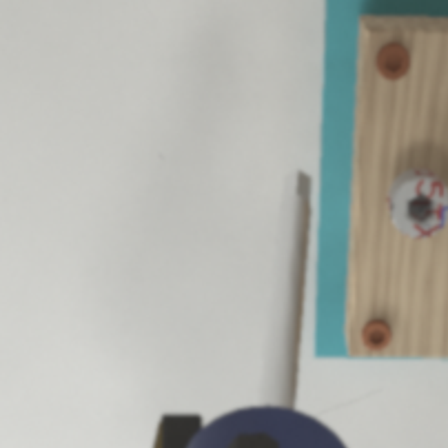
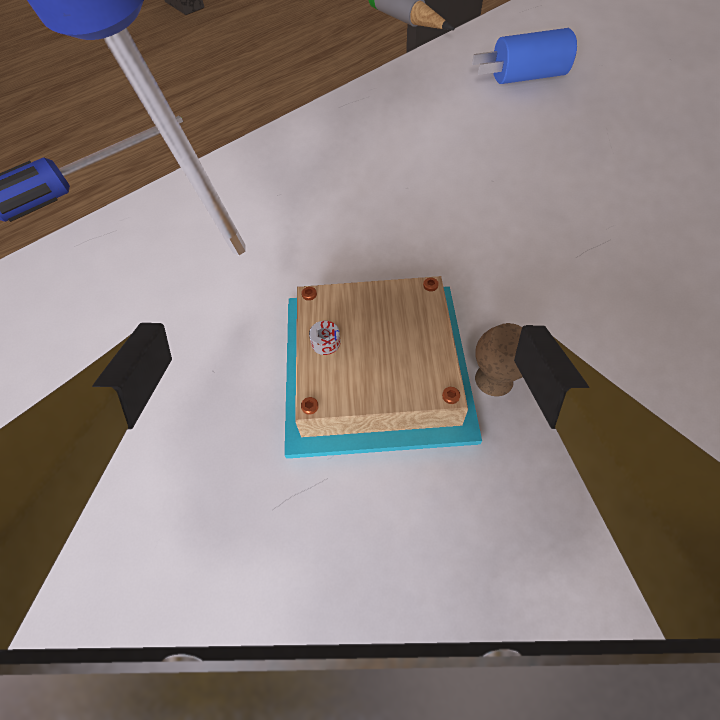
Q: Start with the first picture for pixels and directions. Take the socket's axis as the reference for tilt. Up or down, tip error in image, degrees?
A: Up 10°
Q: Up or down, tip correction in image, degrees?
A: Down 10°
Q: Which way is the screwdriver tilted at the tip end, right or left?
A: Right
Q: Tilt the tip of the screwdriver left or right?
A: Left
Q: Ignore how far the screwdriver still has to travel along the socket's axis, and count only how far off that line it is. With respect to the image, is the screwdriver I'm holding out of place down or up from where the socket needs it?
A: up
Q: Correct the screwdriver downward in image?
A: Yes
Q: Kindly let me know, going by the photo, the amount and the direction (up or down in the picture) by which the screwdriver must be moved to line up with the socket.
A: Down, 13.9 mm
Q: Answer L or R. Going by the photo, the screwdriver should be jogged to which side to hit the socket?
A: R
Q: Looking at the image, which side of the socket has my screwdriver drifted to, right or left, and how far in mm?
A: Left, 25.1 mm
